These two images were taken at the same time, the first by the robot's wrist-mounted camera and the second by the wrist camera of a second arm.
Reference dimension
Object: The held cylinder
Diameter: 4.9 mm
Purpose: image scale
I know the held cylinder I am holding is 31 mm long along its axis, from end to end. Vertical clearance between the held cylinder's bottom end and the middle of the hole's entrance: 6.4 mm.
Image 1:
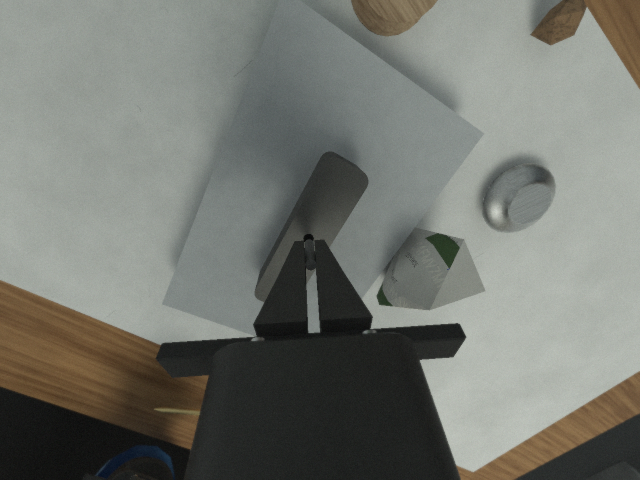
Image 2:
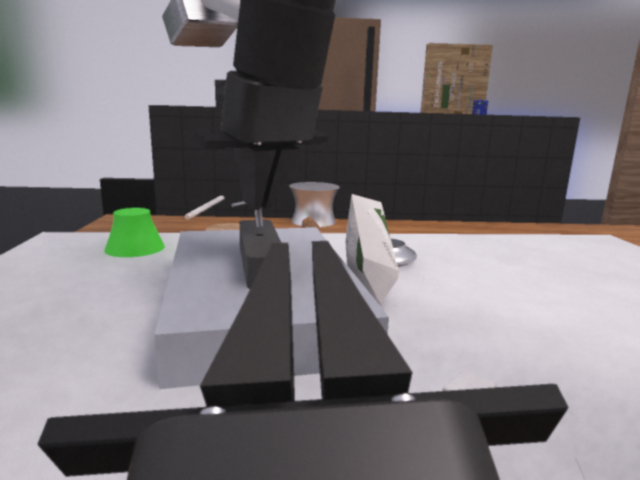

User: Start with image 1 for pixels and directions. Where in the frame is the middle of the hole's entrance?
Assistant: [308, 238]

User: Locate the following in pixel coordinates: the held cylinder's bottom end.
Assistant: [309, 243]

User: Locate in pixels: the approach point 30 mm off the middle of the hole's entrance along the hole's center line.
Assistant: [310, 266]

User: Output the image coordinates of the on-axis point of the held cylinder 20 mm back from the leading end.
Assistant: [310, 256]

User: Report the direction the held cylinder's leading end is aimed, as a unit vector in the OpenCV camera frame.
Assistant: [-0.06, -0.27, 0.96]

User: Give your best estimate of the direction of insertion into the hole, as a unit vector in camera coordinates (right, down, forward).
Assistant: [-0.06, -0.43, 0.90]

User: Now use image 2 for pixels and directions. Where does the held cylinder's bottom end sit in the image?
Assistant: [259, 226]

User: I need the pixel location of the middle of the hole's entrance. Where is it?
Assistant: [259, 234]

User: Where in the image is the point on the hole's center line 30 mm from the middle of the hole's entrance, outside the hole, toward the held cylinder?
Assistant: [259, 194]

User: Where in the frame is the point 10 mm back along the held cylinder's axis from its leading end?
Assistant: [258, 212]

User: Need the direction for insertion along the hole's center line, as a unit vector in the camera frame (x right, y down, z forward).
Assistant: [-0.03, 0.96, 0.28]

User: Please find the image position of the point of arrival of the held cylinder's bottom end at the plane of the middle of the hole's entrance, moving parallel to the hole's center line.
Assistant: [259, 234]

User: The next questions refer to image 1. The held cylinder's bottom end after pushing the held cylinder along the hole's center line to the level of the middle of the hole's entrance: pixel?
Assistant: [308, 238]

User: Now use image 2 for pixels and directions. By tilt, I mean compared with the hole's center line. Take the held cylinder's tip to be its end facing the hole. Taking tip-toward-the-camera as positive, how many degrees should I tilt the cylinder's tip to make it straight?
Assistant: -8 degrees
